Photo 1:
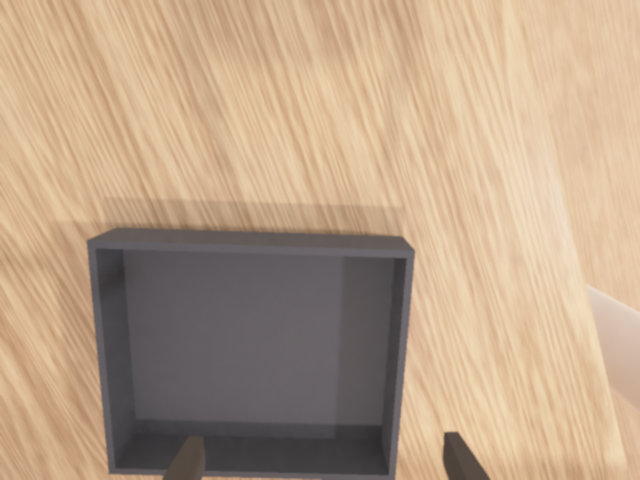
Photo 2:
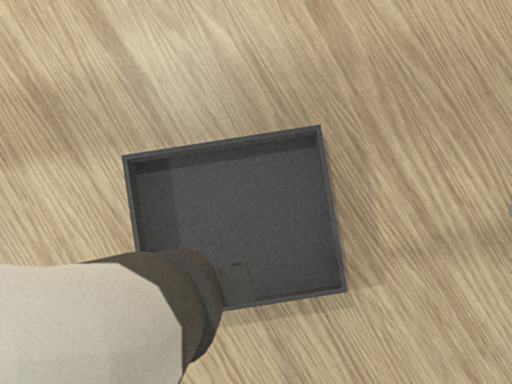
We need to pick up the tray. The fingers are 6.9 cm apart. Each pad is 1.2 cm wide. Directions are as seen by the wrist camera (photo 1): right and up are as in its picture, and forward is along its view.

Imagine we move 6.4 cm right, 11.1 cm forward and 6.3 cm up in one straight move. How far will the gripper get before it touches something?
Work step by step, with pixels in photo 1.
Path of the gripper's tip: (323, 447) to (438, 235)
Height above the table: 13.1 cm to 0.9 cm
After 11.6 cm, a finger hits the tray at (357, 256).
Answer: About 11.6 cm

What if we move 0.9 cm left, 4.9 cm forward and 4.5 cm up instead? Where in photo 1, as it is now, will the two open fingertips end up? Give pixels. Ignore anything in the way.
(214, 278) and (384, 275)

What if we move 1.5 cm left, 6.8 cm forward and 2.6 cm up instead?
(211, 317) and (364, 314)

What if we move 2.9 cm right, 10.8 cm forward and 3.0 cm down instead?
(312, 406) and (439, 404)
